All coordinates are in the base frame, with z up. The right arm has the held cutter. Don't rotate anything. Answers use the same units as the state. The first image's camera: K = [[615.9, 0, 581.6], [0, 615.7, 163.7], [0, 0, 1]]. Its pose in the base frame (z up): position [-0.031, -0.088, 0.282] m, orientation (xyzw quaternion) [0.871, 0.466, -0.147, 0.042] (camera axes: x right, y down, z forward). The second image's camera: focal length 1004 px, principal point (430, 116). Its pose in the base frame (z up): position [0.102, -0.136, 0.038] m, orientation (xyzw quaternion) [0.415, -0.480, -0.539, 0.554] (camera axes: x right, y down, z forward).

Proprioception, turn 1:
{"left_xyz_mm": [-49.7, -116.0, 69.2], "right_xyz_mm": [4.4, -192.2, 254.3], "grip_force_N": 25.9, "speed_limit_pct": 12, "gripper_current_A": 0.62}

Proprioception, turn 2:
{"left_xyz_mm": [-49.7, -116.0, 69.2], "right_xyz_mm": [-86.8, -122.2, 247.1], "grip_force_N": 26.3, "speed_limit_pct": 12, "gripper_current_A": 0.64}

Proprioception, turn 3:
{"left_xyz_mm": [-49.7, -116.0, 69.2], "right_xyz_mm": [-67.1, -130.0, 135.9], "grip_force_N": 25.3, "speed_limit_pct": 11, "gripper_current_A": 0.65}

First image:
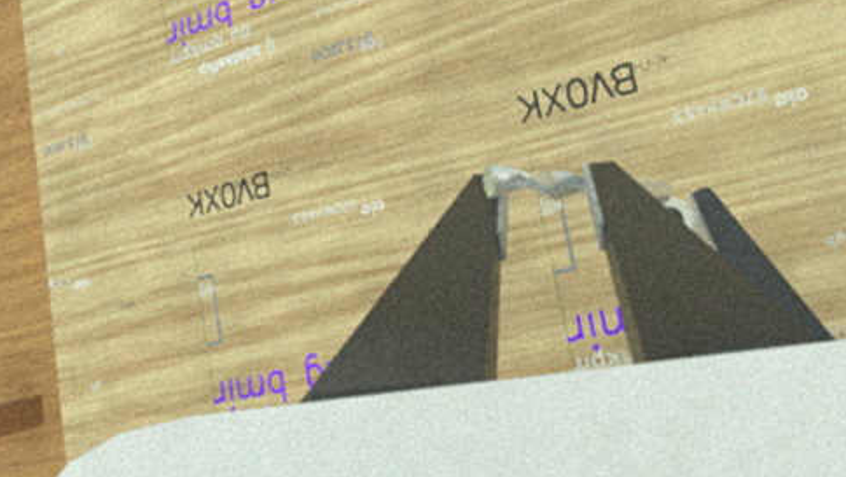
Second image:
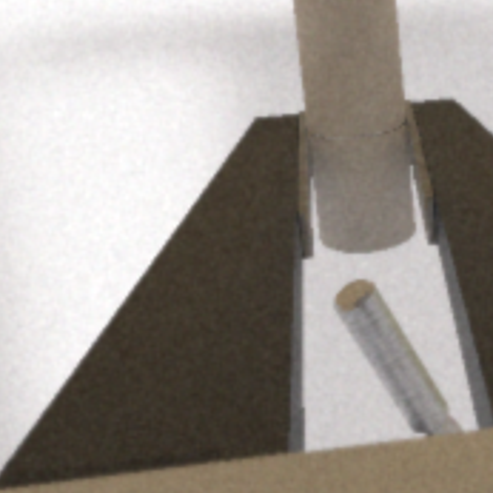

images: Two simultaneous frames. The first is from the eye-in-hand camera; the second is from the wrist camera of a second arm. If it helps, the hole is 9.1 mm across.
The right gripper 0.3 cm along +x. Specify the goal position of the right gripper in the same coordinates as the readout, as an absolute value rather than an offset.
[-64.1, -130.0, 135.9]

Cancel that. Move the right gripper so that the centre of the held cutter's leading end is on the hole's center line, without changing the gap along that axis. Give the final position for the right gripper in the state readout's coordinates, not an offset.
[-60.5, -134.5, 136.4]
